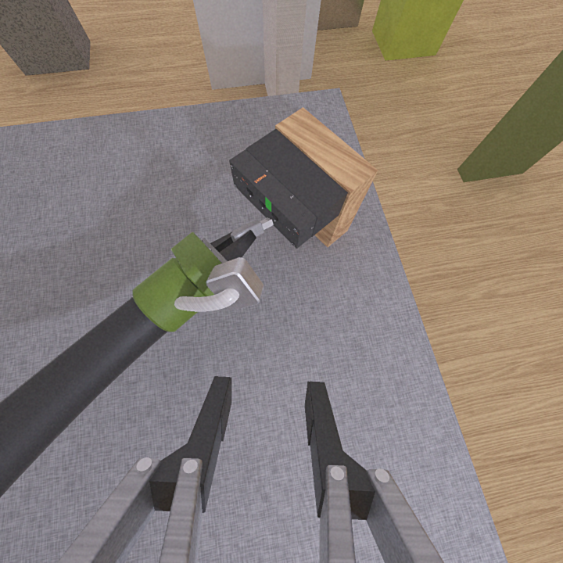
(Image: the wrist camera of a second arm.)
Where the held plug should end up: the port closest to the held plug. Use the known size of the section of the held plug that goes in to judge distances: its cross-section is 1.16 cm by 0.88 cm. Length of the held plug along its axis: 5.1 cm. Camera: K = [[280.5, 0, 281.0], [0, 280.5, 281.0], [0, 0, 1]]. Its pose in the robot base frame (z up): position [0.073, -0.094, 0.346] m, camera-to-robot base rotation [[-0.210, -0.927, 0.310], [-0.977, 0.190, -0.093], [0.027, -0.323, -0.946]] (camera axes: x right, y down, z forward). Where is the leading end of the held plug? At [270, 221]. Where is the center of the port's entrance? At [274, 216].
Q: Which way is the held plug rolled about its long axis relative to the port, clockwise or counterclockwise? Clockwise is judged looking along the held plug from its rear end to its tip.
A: counterclockwise

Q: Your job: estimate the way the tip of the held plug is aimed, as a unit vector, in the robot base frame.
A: [0.38, -0.92, -0.14]
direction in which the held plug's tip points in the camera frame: [0.81, -0.48, 0.33]
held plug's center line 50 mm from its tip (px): [234, 238]

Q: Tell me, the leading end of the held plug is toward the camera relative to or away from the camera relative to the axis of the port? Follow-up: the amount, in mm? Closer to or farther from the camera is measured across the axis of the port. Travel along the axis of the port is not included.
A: Unclear from this view: probably between 6 mm toward and 9 mm away. I'd look again from closer, or from another side.

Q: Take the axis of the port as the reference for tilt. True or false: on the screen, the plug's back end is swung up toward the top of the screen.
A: True

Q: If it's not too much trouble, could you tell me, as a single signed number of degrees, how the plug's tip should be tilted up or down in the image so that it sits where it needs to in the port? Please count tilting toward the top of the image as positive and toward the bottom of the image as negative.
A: +10°

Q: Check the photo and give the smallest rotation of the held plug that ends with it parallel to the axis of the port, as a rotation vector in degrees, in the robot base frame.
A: [-7, -4, 7]

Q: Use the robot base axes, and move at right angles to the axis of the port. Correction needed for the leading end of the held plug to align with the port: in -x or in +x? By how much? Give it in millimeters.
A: -x, 1 mm
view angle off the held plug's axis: 67°
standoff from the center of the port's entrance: 6 mm
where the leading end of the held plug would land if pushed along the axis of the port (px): [274, 218]
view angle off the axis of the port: 69°
